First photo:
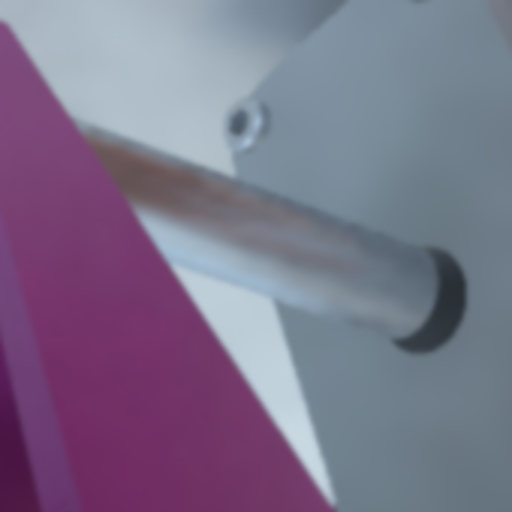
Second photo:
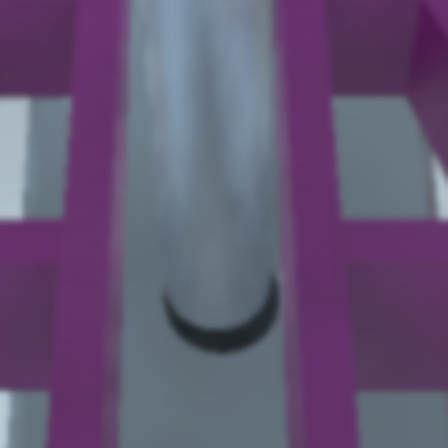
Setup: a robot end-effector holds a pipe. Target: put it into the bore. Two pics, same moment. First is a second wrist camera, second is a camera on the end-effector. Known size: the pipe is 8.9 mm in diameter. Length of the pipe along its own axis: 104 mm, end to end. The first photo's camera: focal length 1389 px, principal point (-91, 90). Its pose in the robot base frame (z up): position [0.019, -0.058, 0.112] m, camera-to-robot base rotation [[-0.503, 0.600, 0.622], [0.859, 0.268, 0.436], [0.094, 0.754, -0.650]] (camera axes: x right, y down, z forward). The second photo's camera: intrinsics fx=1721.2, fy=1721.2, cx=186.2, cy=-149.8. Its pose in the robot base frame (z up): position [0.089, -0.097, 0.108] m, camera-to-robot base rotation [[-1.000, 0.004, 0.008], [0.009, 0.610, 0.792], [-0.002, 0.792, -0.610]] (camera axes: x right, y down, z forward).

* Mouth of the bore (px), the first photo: (421, 299)
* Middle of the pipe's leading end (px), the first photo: (400, 291)
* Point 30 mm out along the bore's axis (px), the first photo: (169, 226)
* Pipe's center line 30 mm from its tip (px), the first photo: (133, 196)
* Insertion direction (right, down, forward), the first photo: [0.86, 0.27, 0.44]
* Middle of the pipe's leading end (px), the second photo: (217, 280)
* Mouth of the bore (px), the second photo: (221, 297)
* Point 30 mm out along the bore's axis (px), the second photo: (224, 129)
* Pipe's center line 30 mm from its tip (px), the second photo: (208, 75)
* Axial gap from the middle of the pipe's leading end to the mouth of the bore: 2.2 mm
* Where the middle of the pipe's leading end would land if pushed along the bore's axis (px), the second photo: (217, 291)
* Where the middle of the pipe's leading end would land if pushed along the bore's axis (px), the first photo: (417, 296)
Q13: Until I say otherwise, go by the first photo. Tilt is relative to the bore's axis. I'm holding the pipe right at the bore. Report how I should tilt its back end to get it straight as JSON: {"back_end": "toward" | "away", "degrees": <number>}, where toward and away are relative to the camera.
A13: {"back_end": "toward", "degrees": 5}
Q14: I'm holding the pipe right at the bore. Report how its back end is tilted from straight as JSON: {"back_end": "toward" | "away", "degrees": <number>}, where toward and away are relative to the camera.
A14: {"back_end": "away", "degrees": 5}
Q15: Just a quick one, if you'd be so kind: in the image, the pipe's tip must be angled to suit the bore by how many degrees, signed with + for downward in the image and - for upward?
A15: -3°
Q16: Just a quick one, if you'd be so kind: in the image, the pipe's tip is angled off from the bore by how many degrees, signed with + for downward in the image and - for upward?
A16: +3°
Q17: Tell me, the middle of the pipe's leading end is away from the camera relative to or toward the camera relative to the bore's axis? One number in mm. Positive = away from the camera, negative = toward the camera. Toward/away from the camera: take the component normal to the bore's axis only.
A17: 0.7
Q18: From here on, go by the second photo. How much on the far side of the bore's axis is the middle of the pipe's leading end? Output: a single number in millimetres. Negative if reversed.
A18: 0.5
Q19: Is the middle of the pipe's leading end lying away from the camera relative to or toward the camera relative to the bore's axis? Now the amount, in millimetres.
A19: Away, 0.5 mm
